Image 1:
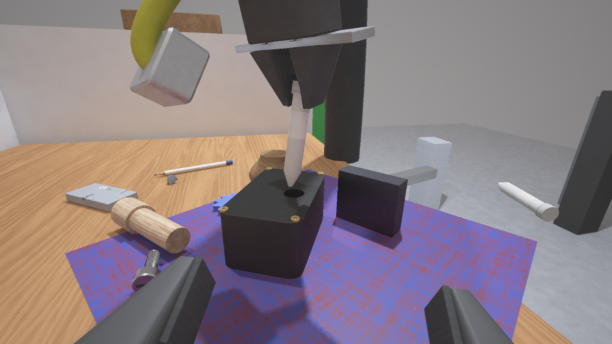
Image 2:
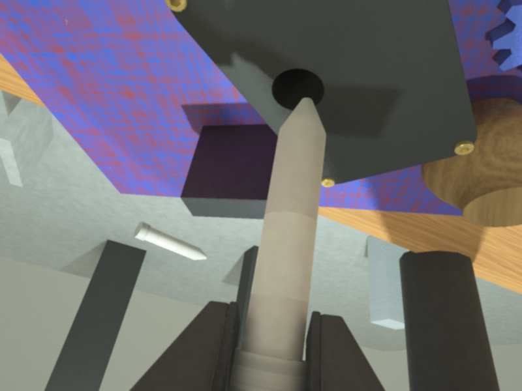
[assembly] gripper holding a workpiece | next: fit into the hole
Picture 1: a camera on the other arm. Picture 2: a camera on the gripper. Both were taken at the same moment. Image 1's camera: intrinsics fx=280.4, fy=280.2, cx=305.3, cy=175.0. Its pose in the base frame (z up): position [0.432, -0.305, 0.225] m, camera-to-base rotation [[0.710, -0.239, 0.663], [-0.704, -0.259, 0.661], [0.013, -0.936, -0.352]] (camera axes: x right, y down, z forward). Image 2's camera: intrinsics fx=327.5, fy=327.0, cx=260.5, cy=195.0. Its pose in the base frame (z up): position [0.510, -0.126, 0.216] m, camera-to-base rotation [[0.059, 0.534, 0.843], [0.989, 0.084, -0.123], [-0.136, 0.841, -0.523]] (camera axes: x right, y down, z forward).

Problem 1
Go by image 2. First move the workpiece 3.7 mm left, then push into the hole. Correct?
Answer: No. Swing the workpiece's back end 8° toward the camera, pivoting on its leading end. Then make that move, and slide it straight in.

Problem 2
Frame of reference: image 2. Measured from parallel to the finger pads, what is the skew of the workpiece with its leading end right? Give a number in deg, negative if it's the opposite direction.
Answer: 3
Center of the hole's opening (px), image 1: (294, 193)
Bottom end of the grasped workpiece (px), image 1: (290, 185)
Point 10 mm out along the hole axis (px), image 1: (293, 183)
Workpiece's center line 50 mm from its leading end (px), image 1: (297, 132)
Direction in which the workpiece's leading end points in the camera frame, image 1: [-0.14, 0.95, 0.28]
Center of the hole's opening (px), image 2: (297, 91)
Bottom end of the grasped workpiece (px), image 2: (306, 101)
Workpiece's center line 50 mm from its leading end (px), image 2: (288, 235)
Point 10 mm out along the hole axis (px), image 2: (295, 110)
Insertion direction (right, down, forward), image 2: [0.14, -0.84, 0.52]
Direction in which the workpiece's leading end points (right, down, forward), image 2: [0.17, -0.90, 0.39]
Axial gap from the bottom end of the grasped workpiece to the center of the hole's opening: 6.4 mm
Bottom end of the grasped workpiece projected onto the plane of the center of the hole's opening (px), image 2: (308, 89)
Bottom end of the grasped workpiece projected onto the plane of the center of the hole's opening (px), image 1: (290, 192)

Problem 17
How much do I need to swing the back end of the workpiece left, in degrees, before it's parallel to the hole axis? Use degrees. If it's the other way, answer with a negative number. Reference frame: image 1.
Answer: 8

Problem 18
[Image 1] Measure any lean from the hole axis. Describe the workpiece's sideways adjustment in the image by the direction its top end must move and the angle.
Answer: Left, 8°
